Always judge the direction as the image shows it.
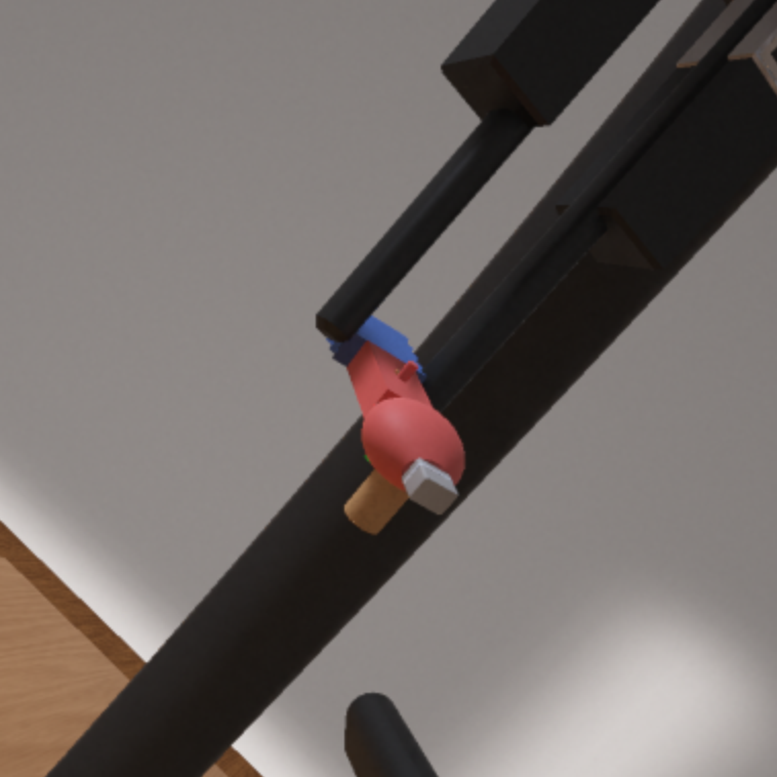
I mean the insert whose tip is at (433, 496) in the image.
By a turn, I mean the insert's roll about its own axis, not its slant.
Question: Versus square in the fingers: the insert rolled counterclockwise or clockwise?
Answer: counterclockwise
